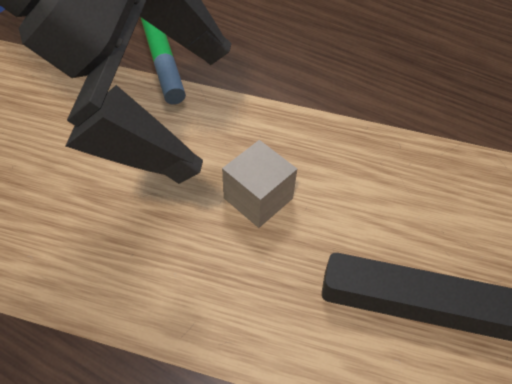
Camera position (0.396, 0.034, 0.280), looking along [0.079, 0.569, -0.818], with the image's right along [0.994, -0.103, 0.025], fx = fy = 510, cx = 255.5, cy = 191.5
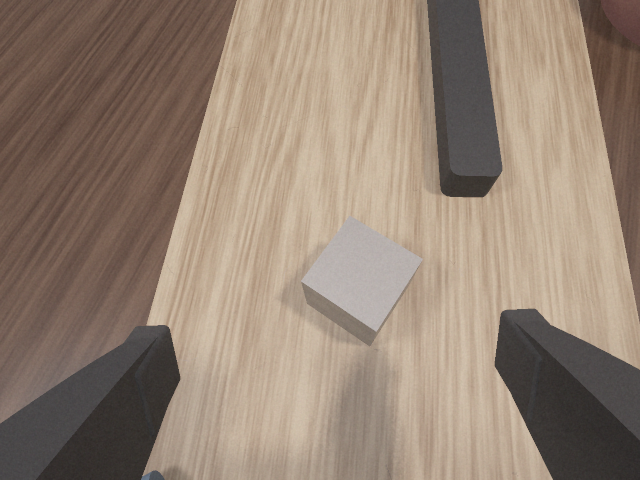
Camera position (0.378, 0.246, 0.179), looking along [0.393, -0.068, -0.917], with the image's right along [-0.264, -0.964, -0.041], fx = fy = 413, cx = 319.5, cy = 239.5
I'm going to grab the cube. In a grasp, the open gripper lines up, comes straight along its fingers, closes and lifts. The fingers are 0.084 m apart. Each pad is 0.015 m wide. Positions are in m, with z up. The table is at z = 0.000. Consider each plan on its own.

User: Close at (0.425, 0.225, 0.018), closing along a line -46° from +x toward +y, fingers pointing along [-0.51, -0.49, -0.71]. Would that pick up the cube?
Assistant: Yes.

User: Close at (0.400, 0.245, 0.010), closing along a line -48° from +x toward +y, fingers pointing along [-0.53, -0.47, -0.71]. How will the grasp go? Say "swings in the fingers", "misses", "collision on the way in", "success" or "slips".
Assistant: collision on the way in

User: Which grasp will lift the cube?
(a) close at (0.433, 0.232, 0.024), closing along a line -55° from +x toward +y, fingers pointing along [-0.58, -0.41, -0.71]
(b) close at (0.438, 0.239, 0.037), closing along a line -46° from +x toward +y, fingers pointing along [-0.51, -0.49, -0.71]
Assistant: (a)

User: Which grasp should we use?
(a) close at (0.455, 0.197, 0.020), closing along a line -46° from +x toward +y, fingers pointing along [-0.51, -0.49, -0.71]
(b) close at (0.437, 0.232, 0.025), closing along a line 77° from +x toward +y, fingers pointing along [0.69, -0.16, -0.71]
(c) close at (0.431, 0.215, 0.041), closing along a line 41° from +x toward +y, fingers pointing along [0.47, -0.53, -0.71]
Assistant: (b)

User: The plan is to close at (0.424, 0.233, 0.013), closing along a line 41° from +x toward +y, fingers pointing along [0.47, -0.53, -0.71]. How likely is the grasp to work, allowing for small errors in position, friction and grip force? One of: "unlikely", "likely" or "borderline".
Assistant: likely

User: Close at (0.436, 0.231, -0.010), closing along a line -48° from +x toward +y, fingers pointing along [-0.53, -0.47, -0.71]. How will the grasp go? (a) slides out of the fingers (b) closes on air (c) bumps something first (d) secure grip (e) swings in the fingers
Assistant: c
